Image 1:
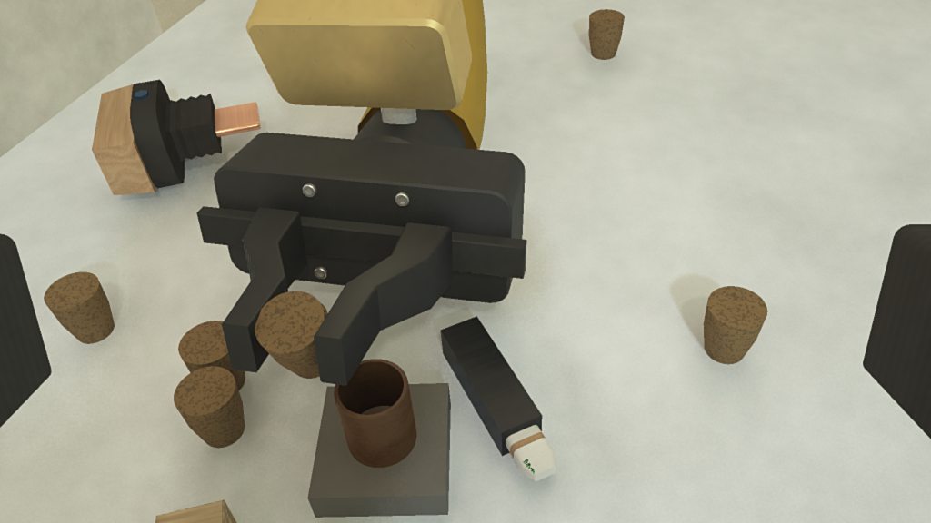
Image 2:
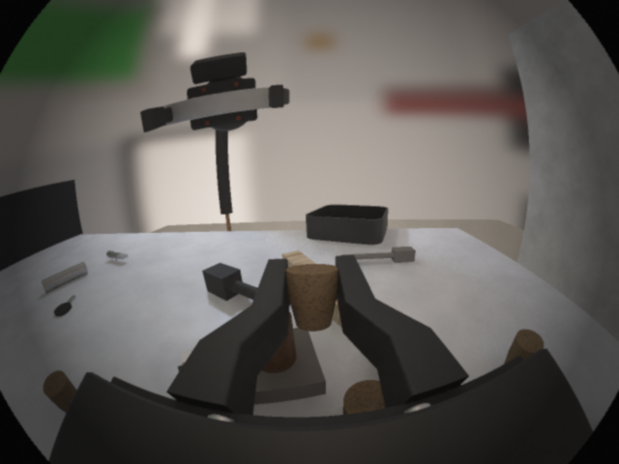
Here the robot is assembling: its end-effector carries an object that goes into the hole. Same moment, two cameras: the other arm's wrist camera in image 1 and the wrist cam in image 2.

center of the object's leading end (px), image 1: (312, 357)
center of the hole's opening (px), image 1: (370, 387)
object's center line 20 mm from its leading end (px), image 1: (293, 327)
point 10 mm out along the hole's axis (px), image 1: (366, 366)
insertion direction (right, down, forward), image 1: [0.05, 0.72, 0.69]
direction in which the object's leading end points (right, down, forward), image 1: [0.12, 0.54, 0.84]
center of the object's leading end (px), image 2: (313, 323)
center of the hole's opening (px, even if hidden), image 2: (266, 317)
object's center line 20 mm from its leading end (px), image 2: (312, 277)
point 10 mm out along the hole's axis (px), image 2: (263, 299)
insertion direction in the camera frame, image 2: [0.05, 0.96, 0.27]
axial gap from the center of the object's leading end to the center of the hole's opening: 1.9 mm
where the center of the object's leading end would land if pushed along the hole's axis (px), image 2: (313, 326)
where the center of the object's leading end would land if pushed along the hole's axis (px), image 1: (314, 361)
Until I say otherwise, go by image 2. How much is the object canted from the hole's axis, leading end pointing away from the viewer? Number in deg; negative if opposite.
-14
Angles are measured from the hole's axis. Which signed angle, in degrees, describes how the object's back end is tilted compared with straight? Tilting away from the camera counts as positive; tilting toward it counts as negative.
+14°
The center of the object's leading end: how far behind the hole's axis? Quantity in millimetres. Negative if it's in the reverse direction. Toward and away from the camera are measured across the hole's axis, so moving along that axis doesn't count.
-9.8
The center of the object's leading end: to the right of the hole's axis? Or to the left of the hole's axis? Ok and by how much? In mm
right, 19.8 mm
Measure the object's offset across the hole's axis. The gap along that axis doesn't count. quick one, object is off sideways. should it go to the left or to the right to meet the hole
to the left
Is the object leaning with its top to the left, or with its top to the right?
Top to the right
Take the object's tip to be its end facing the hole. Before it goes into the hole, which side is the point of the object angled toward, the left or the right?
It's angled toward the left.
